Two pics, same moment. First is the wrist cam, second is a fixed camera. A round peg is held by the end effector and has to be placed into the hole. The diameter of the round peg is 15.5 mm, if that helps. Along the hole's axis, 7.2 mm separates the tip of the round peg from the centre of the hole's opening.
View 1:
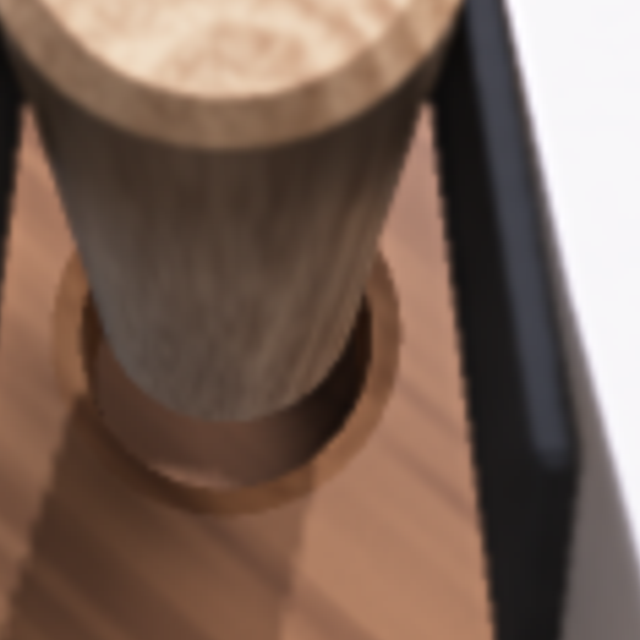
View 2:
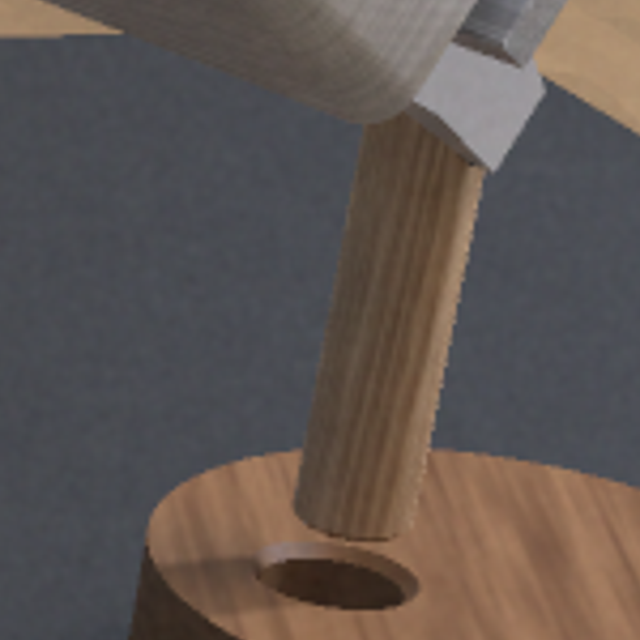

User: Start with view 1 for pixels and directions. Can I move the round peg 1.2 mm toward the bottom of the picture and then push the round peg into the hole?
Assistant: Yes. It's already straight, so go ahead.
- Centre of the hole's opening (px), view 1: [226, 329]
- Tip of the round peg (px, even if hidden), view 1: [227, 290]
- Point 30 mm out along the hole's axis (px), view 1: [226, 237]
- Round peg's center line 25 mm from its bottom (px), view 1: [227, 204]
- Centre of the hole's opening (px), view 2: [334, 575]
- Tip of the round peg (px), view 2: [350, 522]
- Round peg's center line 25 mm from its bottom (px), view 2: [386, 341]
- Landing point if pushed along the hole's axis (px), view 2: [340, 573]
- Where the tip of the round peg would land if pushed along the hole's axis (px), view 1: [227, 309]
